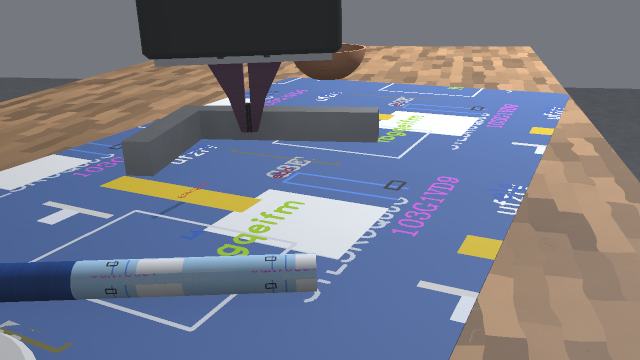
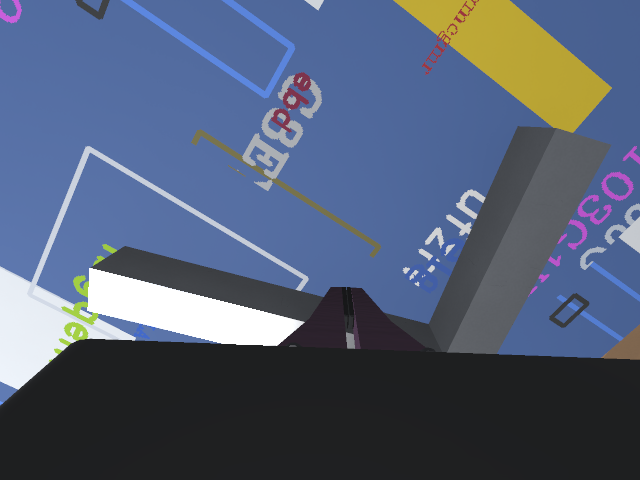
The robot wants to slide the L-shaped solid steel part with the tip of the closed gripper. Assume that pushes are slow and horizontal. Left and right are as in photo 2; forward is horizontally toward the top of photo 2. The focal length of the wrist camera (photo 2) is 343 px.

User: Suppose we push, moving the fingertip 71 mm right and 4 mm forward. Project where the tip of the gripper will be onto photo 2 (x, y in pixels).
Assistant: (513, 286)

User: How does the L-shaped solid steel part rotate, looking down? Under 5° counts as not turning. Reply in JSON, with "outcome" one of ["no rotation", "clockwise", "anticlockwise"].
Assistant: {"outcome": "no rotation"}
